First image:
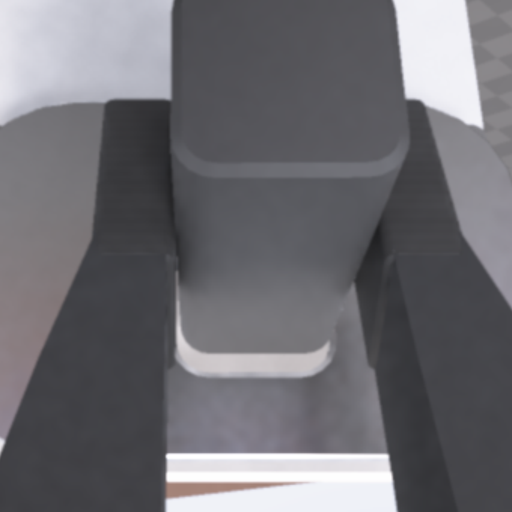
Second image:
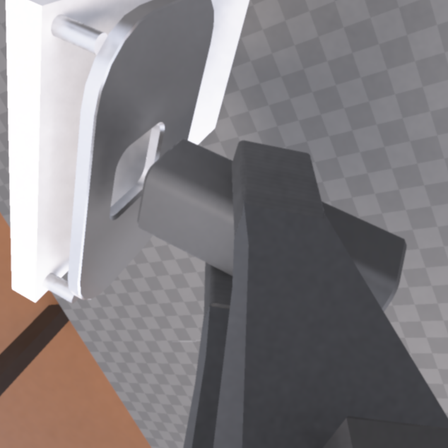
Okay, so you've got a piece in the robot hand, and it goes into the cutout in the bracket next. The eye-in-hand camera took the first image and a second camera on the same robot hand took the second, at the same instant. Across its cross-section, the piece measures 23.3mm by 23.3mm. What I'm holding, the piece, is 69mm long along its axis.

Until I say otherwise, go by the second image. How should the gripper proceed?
It's lined up and straight, so guide it straight in.
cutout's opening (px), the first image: (252, 295)
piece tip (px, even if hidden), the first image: (254, 281)
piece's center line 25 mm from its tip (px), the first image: (263, 223)
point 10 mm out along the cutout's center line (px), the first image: (255, 275)
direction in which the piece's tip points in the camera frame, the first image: [0.01, 0.46, 0.89]
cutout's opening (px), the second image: (138, 171)
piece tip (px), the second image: (159, 181)
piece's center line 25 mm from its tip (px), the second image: (236, 218)
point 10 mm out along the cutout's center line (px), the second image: (167, 185)
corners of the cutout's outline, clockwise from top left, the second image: (119, 156), (165, 120), (152, 182), (110, 223)
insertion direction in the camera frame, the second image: [-0.88, -0.42, 0.21]
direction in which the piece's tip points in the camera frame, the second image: [-0.89, -0.41, 0.21]
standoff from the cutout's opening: 7.5 mm
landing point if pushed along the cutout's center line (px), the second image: (137, 171)
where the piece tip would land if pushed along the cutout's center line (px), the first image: (252, 295)
